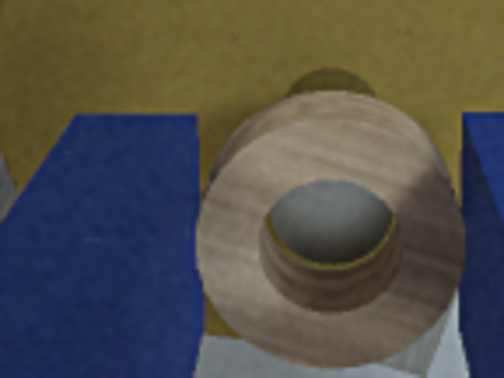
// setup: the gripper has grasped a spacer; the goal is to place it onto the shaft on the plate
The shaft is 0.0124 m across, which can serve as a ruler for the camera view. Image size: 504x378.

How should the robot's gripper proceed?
It's lined up and straight, so slide it straight on.
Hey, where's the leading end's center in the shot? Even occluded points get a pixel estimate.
[330, 208]
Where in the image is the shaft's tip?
[331, 207]
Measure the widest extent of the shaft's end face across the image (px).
124 px
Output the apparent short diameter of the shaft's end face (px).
115 px
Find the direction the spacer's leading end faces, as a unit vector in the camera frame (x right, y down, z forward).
[0.03, -0.19, 0.98]
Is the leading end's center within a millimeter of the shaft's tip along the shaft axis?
yes
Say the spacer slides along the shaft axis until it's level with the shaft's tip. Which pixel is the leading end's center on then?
[330, 208]
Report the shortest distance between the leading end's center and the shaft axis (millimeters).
0 mm
